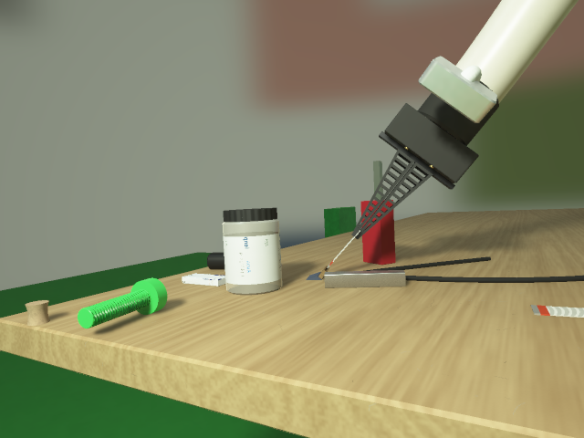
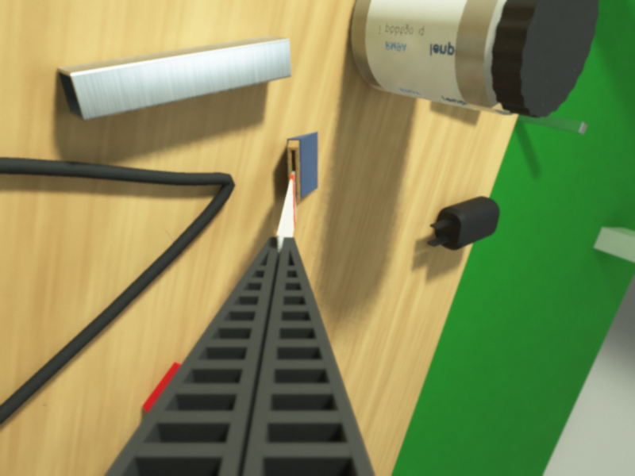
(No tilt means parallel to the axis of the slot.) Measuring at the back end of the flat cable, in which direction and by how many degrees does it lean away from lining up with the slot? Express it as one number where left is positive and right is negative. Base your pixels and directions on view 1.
-3°
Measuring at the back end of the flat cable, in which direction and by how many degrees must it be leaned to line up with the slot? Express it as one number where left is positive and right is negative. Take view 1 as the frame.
+3°
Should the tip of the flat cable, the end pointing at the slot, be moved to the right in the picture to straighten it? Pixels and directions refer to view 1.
Yes
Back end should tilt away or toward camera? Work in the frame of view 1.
toward
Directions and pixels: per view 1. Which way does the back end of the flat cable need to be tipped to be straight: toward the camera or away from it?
The back end needs to be tipped toward the camera.
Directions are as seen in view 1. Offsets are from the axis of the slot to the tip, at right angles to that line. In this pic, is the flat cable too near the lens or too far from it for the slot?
Too far
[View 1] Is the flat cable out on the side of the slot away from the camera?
Yes
